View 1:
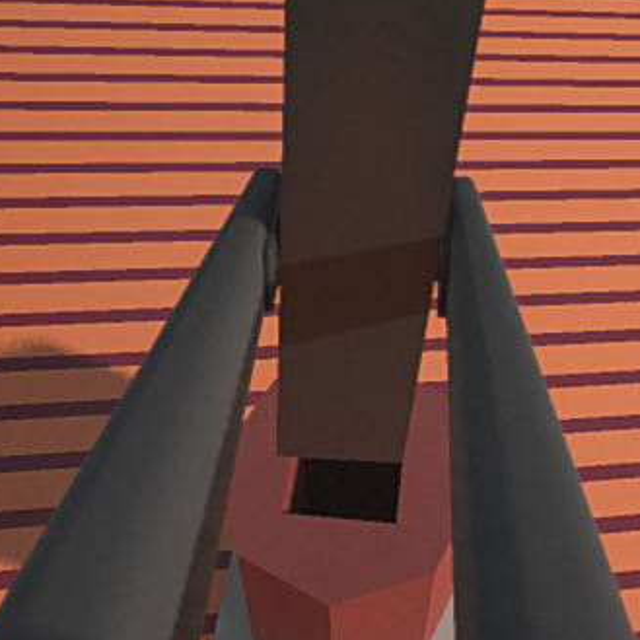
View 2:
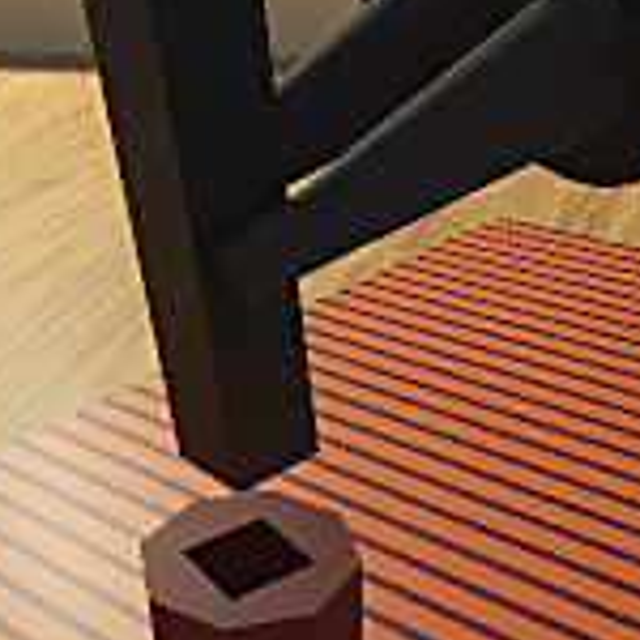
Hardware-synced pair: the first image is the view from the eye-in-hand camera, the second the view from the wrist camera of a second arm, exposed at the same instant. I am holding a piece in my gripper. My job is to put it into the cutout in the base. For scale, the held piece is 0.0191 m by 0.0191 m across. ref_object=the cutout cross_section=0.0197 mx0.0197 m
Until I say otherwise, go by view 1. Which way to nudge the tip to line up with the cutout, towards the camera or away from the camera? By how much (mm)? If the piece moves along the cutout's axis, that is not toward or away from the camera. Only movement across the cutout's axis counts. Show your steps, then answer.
View 1: tip at [343, 408], cutout at [346, 463]
View 2: tip at [249, 458], cutout at [247, 557]
Let g be the gap along the axis, d the offset away from view 1's camera, and s the offset to the right in view 1
s ≈ -0.5 mm
In view 1 it looks 8.4 mm out along the axis: 0.45 g + 0.9 d = 8.4
In view 2 it looks 18.7 mm out along the axis: 0.79 g - 0.37 d + 0.49 s = 18.7
Solving: g = 23.0 mm, d = -2.2 mm
Final answer: Away, 2.2 mm
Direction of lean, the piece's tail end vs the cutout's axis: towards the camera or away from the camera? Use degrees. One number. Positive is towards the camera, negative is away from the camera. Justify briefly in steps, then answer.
Tip at [343, 408]
50 mm back along its center line: [365, 186]
If it were straight, that would be at [343, 202]
The difference has a component of 16.2 px away from the camera
At about 6.02 px/mm, that's 16.2 / 6.02 = 2.7 mm
Its tail end leans asin(2.7 / 50) = 3° that way, so its tip points towards the camera
Final answer: -3
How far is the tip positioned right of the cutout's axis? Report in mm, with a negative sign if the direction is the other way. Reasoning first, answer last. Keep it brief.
Tip at [343, 408], cutout at [346, 463]
Gap along the axis ≈ 23.1 mm
Pushed straight in, it lands at [343, 475]
Its miss has a component of 2.9 px left
Scale that way ≈ 5.71 px/mm
Offset = 2.9 / 5.71 = 0.5 mm
Final answer: -0.5
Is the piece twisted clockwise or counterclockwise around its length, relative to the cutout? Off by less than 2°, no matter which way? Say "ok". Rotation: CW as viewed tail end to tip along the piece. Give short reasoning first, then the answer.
Across its tip, its midline runs from [290, 405] to [396, 411]
Matched to the cutout, that would run from [290, 402] to [396, 414]
So it's rolled about 4° counterclockwise
Final answer: Counterclockwise
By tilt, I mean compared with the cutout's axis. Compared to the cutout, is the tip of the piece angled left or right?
Left.
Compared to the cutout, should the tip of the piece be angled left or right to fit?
Right.
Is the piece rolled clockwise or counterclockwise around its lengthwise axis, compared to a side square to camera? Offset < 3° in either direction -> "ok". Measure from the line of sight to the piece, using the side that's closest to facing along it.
ok
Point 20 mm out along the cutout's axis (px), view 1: [346, 406]
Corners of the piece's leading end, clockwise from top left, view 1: [295, 360], [397, 367], [394, 459], [284, 453]
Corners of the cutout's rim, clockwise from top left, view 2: [180, 551], [262, 517], [315, 563], [231, 601]
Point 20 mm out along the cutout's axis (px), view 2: [240, 475]
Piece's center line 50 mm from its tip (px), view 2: [207, 202]
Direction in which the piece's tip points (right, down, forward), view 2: [0.07, 0.79, 0.61]
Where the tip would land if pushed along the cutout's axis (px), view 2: [257, 553]
